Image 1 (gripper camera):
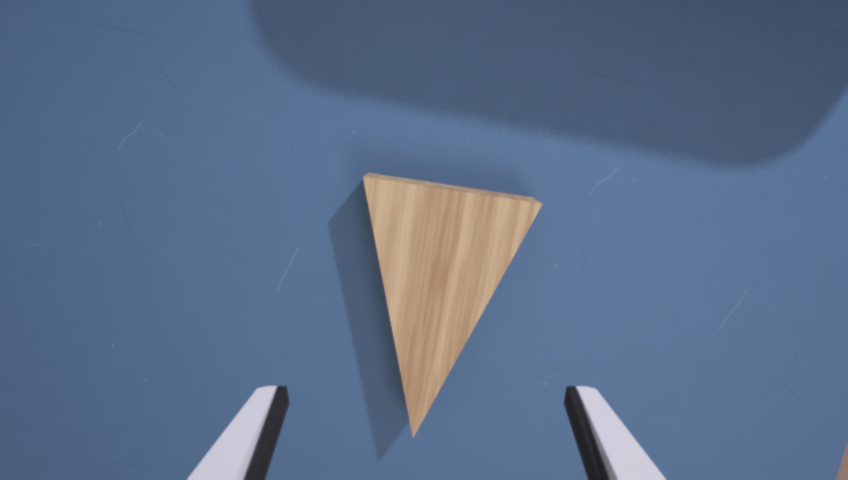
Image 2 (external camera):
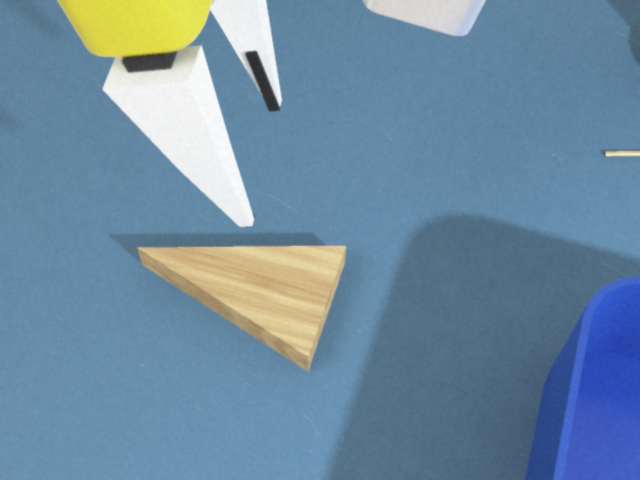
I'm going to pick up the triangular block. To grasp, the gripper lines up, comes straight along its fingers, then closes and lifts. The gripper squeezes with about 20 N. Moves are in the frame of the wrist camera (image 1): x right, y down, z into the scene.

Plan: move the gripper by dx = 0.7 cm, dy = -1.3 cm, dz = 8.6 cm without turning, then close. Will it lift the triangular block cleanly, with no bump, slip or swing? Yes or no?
No

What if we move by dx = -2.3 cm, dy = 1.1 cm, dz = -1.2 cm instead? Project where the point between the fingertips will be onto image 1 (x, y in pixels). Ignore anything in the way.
[310, 468]
